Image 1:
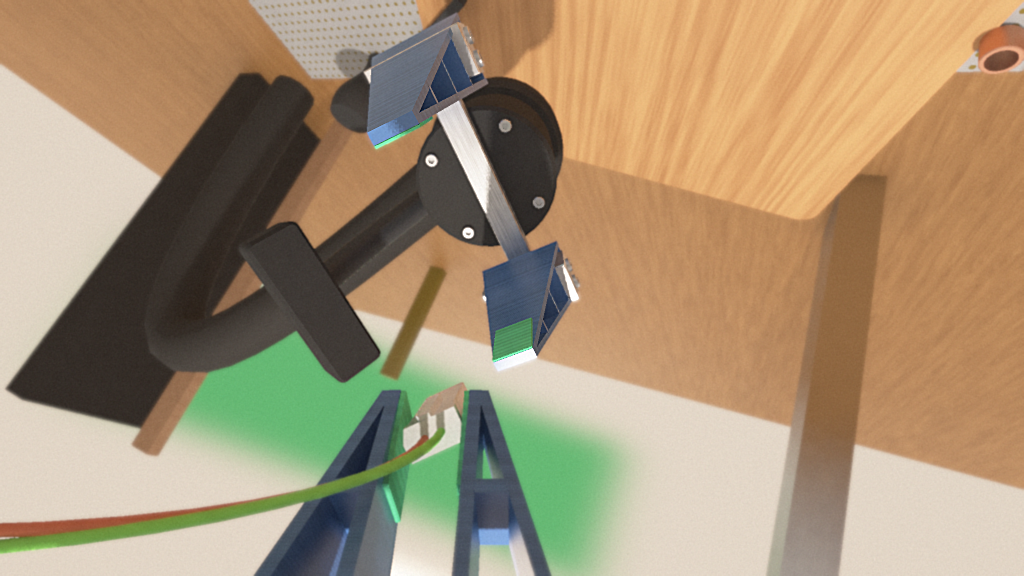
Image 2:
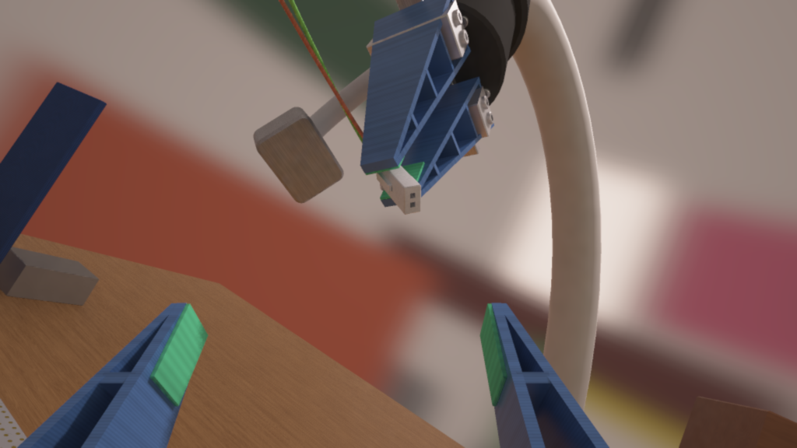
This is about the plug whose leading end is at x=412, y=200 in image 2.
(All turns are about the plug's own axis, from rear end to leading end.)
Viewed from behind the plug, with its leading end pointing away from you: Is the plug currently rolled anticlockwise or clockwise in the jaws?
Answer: anticlockwise

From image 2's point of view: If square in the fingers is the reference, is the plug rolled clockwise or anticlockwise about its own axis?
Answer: clockwise

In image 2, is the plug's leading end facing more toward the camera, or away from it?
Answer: toward
